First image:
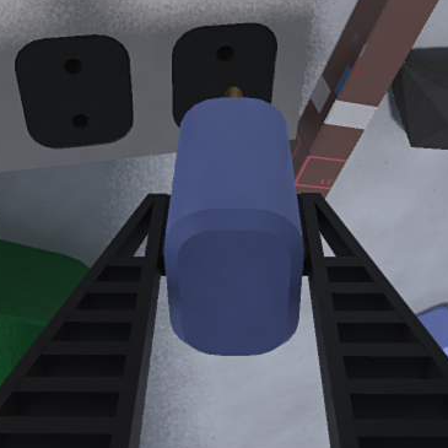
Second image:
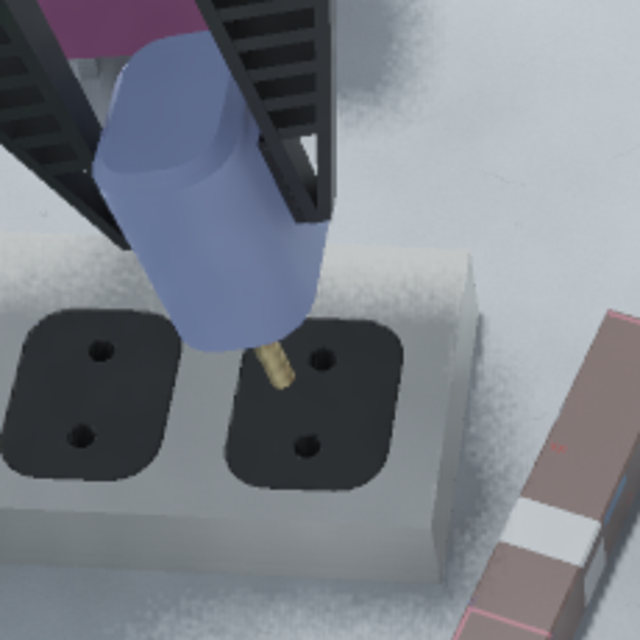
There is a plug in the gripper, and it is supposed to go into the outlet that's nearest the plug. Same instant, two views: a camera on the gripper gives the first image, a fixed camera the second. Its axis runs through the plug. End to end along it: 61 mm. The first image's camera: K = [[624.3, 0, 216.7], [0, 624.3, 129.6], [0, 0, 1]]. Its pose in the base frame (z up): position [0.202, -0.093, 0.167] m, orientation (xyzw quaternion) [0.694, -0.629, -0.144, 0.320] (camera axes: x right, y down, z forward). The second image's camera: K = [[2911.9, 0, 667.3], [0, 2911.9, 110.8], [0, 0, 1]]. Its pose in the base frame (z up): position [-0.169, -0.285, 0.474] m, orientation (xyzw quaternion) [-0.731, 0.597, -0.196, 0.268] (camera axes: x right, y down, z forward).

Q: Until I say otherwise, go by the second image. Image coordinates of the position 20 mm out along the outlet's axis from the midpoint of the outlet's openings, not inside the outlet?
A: (300, 341)

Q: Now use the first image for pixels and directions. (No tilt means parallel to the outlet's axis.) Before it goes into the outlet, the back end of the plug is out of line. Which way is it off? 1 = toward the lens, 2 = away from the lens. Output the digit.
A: 1

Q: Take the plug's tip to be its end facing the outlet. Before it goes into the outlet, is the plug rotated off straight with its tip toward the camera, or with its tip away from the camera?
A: It's rotated with its tip away from the camera.

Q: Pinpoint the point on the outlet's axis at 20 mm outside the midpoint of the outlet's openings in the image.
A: (239, 123)

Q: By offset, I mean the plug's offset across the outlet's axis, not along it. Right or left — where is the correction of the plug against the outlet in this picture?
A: Right

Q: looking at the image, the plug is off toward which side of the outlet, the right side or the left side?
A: the left side

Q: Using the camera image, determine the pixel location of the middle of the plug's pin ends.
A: (233, 124)

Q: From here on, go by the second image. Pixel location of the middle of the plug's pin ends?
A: (292, 340)

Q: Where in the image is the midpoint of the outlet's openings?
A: (315, 402)

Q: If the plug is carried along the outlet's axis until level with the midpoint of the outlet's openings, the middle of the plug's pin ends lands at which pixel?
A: (306, 401)

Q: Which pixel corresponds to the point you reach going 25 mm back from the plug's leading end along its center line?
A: (244, 246)

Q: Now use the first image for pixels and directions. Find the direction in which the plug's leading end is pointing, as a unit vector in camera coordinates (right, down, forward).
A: [0.02, -0.54, 0.84]

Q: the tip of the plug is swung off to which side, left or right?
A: right

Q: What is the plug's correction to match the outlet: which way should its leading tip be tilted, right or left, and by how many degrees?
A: Left, 10.2 degrees

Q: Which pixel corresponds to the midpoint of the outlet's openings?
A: (224, 81)

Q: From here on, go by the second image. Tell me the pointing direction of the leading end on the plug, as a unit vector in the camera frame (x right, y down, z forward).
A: [0.25, 0.71, 0.66]

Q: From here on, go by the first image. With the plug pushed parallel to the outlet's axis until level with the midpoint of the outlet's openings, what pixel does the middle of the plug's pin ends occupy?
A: (218, 81)
